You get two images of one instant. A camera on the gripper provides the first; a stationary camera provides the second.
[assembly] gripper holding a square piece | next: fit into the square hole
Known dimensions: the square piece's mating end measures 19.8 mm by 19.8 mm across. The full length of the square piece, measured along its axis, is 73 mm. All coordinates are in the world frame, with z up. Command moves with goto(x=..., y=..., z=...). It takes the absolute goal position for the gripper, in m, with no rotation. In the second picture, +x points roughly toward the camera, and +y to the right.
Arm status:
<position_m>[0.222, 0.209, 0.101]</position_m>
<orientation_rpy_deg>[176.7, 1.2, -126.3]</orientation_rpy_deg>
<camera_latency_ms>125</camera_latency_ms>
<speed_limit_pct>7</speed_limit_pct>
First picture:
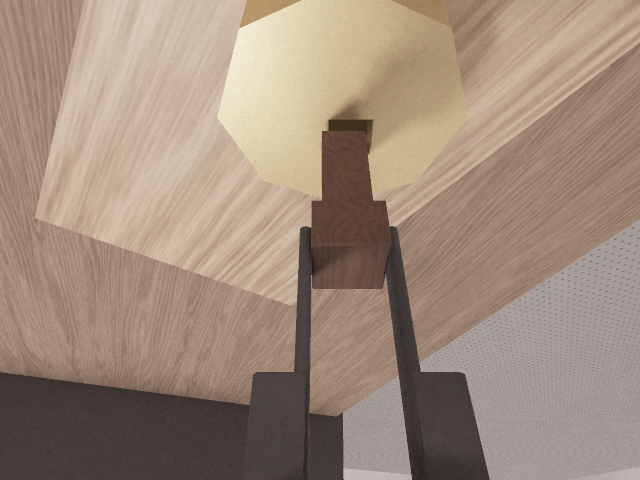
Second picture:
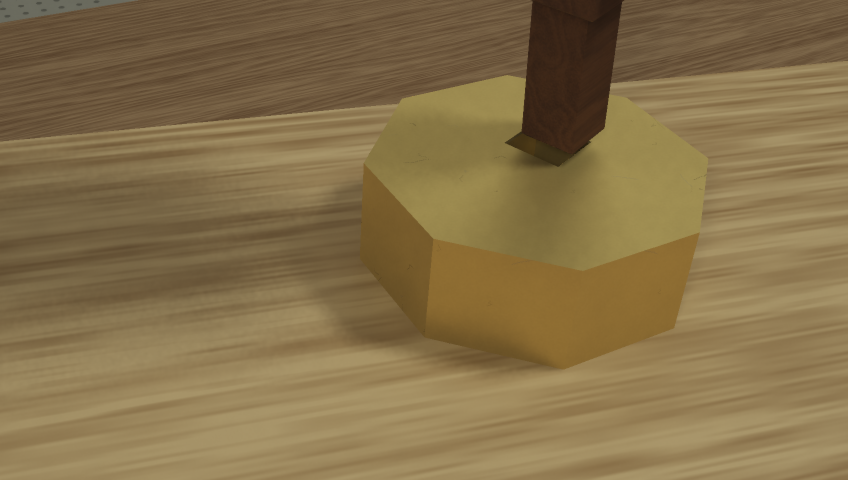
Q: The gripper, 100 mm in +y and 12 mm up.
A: goto(x=0.222, y=0.309, z=0.113)
